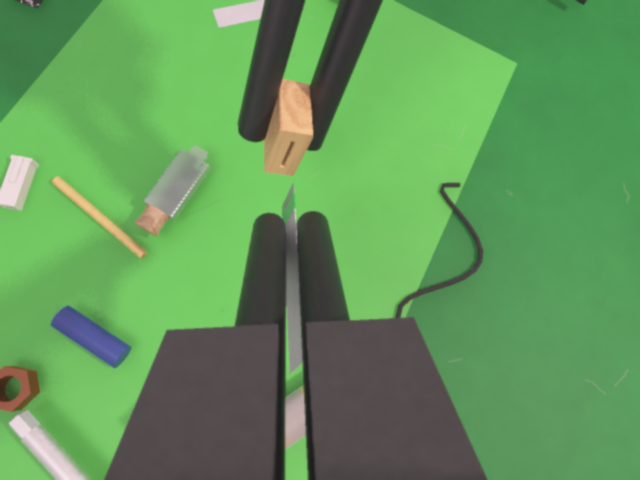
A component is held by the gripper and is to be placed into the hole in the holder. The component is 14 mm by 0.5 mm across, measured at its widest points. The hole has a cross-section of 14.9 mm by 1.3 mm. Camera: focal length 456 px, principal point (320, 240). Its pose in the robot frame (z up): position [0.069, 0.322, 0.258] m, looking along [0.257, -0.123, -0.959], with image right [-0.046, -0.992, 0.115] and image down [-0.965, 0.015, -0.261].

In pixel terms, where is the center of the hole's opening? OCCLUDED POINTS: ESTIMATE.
(287, 154)
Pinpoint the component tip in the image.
(287, 195)
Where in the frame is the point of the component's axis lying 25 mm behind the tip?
(291, 259)
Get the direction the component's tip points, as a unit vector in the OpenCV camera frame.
[-0.08, -0.87, 0.49]
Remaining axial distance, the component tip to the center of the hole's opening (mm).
15.8 mm
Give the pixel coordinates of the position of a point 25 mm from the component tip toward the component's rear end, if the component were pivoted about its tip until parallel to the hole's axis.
(290, 261)
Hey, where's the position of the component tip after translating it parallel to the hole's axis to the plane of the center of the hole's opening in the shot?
(286, 157)
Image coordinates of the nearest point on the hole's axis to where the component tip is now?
(289, 192)
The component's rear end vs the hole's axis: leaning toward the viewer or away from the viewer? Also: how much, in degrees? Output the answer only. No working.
4° toward
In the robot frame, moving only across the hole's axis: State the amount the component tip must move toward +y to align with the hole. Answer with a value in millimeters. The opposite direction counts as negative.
-0.4
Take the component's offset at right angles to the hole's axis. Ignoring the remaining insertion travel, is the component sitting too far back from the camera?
Yes.
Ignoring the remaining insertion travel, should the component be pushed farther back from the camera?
No.
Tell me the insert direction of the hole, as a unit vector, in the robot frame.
[0.98, 0.00, -0.19]
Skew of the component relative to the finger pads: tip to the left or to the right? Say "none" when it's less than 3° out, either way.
none
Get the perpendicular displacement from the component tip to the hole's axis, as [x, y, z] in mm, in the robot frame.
[0.3, -0.4, 1.7]
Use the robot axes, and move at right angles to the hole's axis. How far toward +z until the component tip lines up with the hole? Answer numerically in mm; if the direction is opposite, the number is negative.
1.7
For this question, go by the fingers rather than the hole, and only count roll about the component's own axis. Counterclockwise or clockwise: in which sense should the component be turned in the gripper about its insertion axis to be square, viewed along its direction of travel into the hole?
Counterclockwise
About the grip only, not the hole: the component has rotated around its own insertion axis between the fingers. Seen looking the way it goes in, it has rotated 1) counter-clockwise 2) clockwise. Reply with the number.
2
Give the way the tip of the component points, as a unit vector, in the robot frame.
[0.97, 0.01, -0.25]
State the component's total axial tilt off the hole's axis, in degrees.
4
